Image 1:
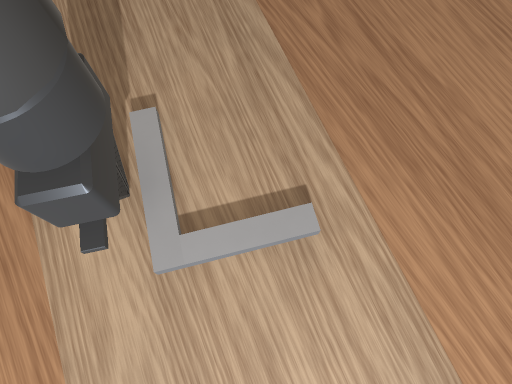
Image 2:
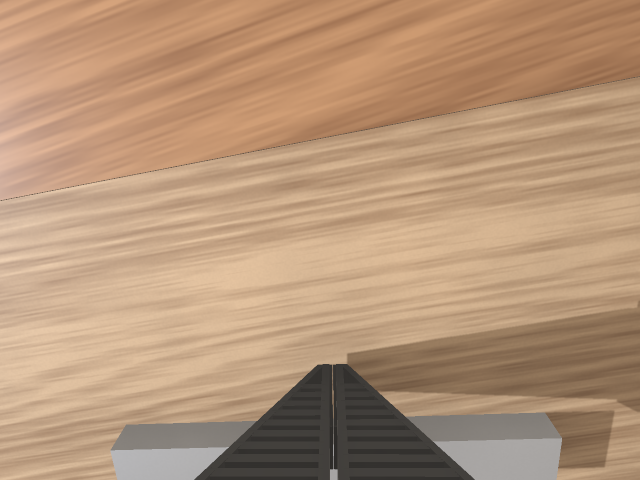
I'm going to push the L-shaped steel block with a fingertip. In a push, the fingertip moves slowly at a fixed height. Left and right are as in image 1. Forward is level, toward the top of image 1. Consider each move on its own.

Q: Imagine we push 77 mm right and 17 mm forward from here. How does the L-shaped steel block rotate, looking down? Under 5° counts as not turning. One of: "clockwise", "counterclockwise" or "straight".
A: clockwise

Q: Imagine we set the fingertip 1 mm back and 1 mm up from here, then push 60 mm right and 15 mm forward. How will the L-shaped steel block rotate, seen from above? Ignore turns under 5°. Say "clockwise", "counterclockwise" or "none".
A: clockwise

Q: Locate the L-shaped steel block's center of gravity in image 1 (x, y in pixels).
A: (195, 205)

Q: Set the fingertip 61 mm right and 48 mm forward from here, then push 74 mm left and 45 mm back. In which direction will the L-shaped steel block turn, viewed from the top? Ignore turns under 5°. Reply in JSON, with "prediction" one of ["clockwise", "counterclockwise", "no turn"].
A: {"prediction": "counterclockwise"}

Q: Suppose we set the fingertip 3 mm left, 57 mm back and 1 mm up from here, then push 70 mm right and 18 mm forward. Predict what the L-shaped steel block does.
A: It slides, and turns counterclockwise by about 25° (seen from above).

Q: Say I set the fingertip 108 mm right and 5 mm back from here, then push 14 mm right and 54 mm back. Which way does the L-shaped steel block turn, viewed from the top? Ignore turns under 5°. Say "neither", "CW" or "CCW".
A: CW
